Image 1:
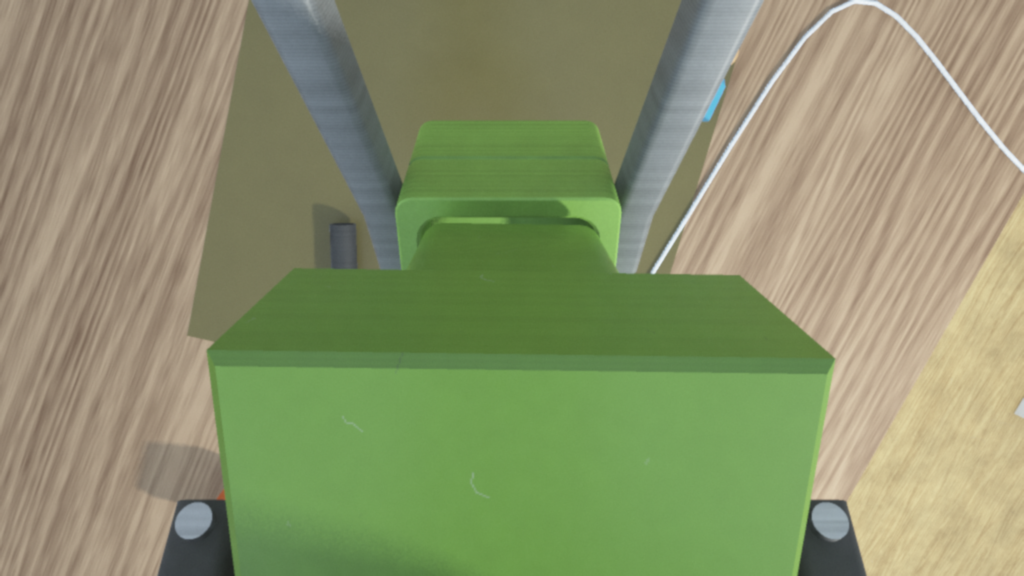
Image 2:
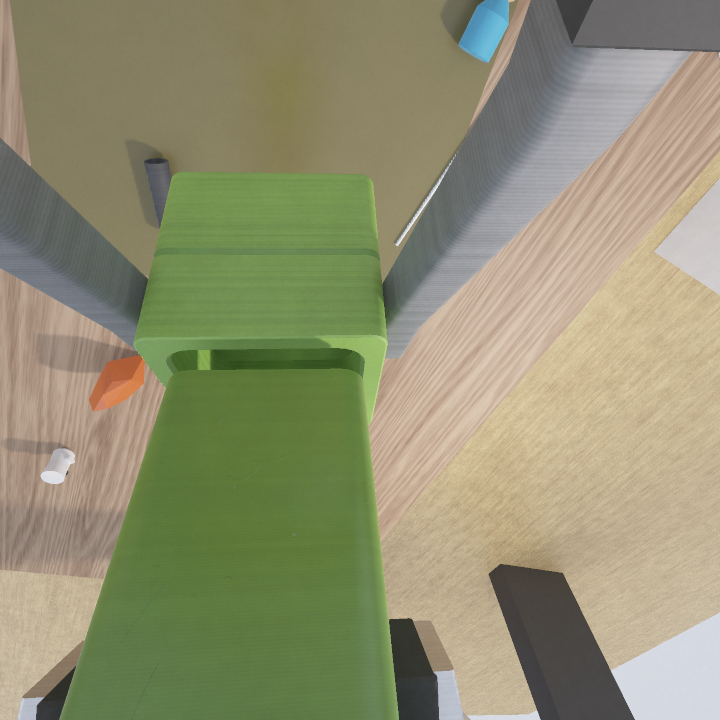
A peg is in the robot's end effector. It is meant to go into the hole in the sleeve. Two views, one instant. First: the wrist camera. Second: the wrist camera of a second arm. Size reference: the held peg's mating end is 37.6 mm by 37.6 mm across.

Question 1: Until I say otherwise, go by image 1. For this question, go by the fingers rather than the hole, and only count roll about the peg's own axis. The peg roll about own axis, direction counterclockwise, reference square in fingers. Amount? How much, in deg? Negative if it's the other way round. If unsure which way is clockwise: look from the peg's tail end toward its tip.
-1

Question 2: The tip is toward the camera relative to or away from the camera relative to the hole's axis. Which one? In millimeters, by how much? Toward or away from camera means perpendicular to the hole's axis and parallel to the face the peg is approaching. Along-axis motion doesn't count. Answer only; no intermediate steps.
Toward, 2.7 mm

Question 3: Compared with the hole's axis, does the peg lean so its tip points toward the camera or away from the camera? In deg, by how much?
Away, 17°

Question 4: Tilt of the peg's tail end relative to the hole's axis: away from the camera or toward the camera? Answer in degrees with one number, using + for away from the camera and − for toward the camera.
-17

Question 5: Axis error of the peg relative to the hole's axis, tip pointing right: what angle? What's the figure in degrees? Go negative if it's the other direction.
0

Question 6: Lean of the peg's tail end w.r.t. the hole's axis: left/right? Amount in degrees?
0°

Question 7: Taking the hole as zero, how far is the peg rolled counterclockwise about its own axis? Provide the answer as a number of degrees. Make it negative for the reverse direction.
-1

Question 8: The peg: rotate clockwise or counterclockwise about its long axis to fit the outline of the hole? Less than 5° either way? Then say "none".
none

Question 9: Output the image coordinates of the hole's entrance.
(508, 293)

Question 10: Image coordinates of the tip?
(510, 309)

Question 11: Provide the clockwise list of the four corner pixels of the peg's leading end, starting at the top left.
(420, 222), (602, 225), (592, 390), (424, 387)

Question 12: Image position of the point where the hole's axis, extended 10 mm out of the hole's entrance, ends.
(508, 319)

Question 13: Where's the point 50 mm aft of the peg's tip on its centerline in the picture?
(512, 425)

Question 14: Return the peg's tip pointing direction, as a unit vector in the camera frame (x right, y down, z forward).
[-0.01, -0.30, 0.95]

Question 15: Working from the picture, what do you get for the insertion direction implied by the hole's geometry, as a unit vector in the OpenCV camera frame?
[0.00, -0.56, 0.83]

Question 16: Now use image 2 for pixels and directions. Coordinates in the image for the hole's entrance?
(275, 392)

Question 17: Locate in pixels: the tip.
(273, 430)

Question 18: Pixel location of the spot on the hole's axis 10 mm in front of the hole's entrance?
(273, 433)

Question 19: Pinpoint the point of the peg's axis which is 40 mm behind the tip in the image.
(256, 643)

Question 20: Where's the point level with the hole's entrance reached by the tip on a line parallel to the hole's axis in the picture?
(275, 387)

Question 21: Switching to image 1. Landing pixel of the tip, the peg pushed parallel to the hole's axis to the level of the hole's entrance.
(510, 283)

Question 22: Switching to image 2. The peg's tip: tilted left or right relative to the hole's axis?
Right
